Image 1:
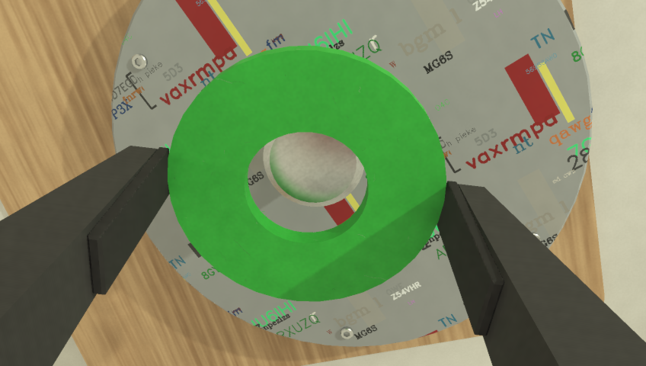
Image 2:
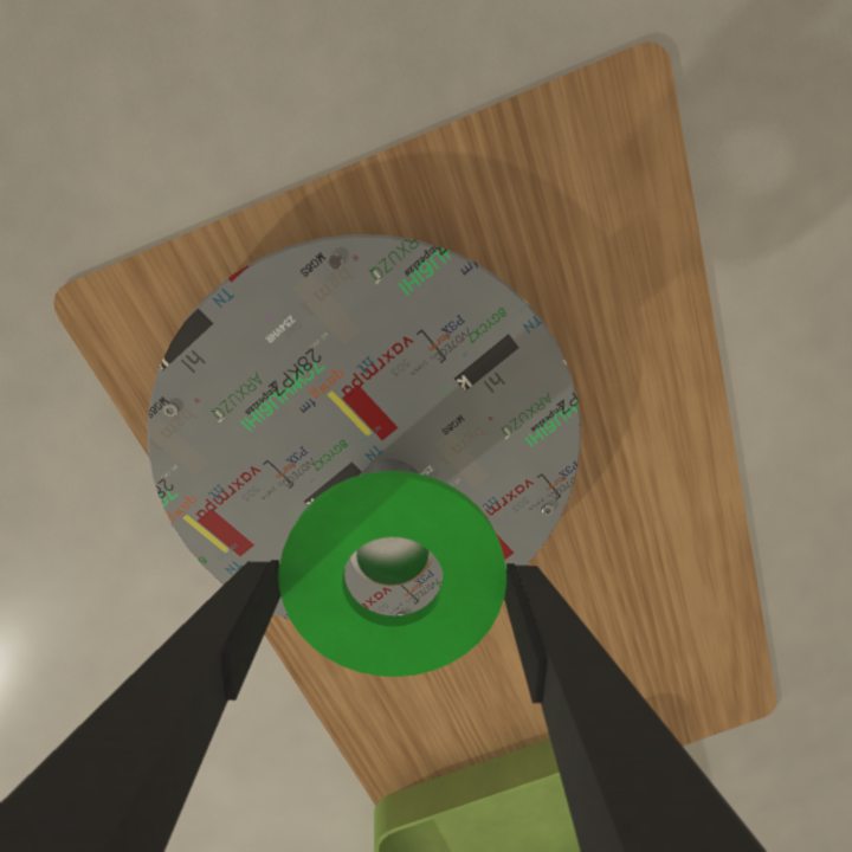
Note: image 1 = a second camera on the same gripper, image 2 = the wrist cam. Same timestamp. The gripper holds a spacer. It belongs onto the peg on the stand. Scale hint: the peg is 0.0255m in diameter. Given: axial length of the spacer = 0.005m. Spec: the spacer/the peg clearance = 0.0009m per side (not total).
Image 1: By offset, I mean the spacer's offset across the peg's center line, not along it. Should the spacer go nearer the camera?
Yes
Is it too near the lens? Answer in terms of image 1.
No
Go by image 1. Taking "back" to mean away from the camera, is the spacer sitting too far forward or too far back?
too far back
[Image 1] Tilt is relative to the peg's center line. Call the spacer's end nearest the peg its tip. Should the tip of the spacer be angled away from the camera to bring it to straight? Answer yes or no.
yes
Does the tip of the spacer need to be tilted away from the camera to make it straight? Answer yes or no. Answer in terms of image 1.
yes
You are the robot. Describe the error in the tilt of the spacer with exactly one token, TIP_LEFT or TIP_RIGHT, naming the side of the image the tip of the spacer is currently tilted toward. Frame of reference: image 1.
TIP_LEFT
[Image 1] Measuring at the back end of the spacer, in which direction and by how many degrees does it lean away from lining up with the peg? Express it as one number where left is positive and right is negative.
-5°
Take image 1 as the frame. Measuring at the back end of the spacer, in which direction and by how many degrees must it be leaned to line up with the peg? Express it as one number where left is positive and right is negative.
+5°
